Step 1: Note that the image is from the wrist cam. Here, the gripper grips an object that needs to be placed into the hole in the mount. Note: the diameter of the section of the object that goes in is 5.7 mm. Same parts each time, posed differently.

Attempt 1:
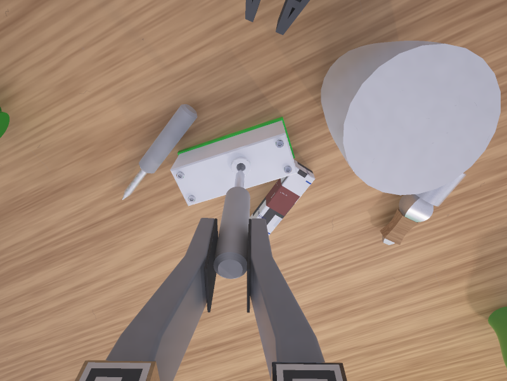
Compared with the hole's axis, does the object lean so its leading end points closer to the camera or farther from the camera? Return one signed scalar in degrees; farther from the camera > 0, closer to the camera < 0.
0
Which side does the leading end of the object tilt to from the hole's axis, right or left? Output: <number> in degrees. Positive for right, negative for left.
0
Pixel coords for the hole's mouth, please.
[240, 167]

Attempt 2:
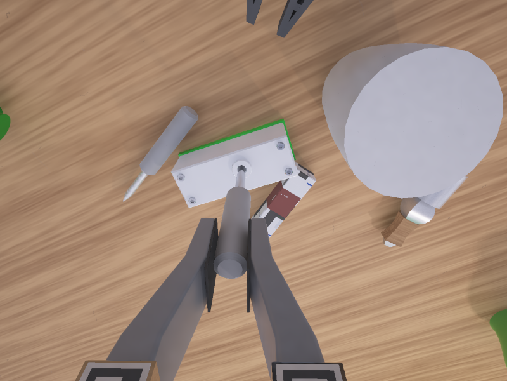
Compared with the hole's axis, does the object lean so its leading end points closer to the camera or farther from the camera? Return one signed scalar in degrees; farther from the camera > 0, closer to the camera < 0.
0
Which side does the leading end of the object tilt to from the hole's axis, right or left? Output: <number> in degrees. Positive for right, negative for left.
0
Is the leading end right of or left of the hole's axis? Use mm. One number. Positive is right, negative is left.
0
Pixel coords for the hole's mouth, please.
[241, 169]

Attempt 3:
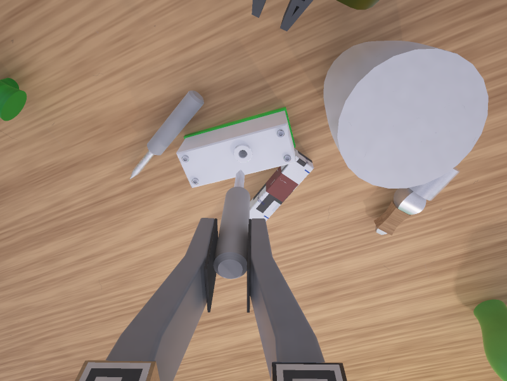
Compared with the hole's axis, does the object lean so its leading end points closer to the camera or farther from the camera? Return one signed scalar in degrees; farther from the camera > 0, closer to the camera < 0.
3
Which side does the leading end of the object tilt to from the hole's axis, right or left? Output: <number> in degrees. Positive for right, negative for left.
-2
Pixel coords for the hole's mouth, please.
[242, 154]

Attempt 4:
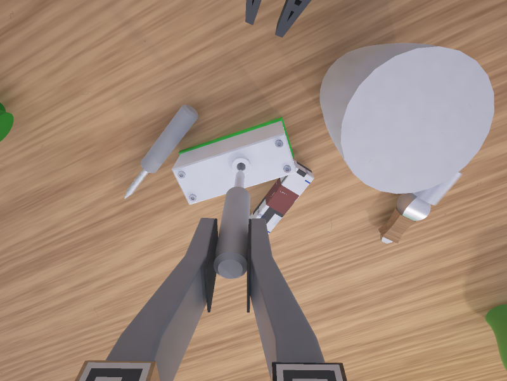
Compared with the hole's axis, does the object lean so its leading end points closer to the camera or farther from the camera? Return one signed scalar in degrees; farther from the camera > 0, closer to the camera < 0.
0
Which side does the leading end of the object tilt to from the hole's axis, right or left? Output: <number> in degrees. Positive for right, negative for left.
0
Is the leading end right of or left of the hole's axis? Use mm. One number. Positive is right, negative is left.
0
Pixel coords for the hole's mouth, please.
[241, 166]

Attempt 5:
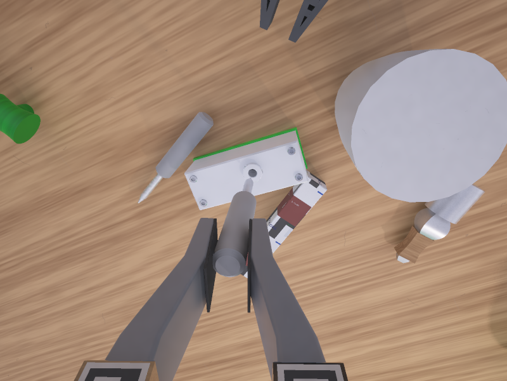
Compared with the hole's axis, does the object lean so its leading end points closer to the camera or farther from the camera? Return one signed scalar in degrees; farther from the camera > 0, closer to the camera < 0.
0
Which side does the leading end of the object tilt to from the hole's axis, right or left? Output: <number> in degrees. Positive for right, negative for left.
0
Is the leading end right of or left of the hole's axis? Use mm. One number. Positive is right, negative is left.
-1
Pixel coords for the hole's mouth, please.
[252, 173]

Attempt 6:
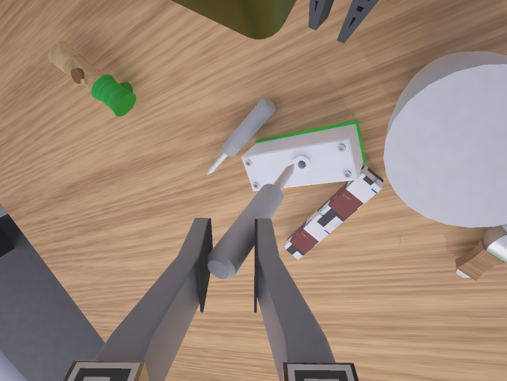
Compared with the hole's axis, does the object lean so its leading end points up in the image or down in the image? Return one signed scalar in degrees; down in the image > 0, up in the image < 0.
-3
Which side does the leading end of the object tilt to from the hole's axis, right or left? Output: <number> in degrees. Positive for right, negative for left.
1
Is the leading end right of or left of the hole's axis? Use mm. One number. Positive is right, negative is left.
0
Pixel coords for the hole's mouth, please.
[301, 164]

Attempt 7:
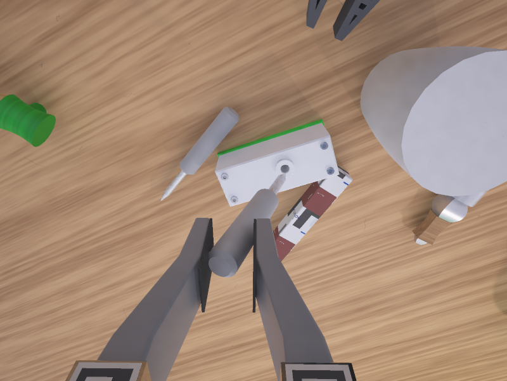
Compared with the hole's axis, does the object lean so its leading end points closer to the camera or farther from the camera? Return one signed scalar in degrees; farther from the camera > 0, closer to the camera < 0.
5
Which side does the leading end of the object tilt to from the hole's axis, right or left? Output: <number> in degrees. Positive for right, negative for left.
20
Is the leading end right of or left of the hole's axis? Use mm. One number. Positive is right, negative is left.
-1
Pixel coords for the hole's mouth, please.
[285, 168]

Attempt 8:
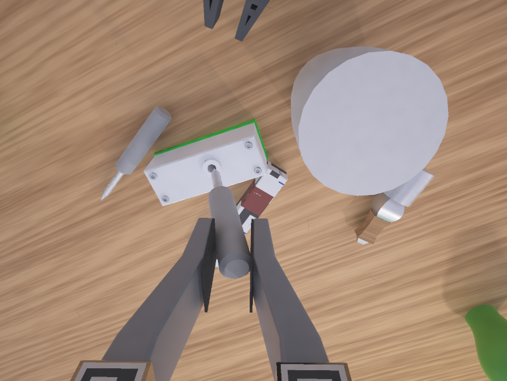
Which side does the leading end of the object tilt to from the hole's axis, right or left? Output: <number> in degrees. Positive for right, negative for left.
-12
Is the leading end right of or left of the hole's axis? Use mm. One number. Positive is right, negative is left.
2
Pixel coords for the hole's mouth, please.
[211, 168]
